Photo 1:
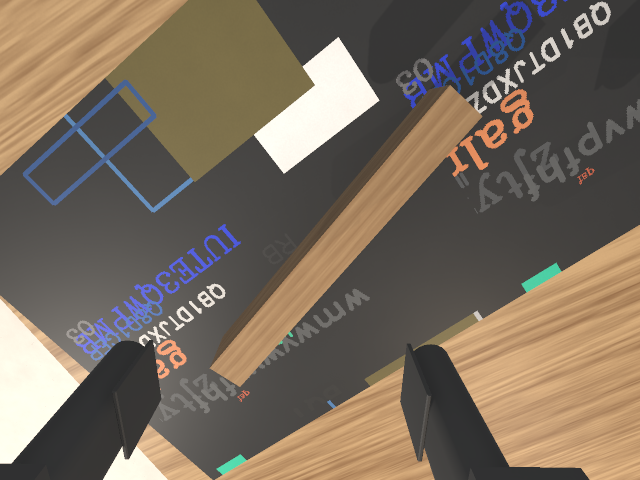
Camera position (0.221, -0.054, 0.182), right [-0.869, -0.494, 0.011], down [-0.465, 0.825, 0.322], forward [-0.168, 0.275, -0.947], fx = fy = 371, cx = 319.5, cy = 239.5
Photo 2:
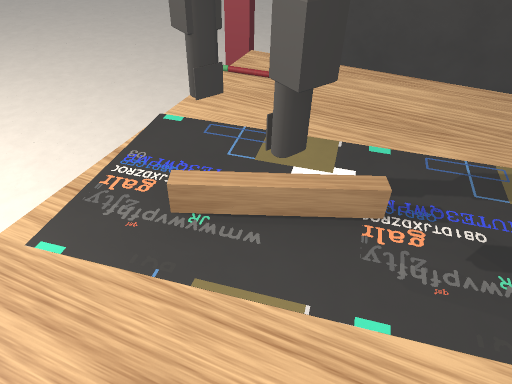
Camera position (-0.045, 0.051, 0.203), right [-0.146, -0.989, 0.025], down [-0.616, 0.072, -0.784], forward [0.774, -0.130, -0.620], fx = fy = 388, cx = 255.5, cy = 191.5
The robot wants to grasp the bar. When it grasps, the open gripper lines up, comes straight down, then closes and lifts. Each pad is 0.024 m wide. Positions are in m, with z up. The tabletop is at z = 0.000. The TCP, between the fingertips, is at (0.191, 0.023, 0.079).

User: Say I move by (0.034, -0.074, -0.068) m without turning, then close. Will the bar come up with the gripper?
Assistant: No.

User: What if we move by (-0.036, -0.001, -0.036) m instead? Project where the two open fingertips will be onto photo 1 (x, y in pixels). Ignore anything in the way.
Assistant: (268, 346) and (453, 349)

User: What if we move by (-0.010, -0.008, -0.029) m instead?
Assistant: (217, 319) and (418, 322)

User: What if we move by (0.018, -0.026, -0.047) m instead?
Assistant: (184, 236) and (376, 239)

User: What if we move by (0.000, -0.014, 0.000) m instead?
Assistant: (174, 337) and (427, 341)
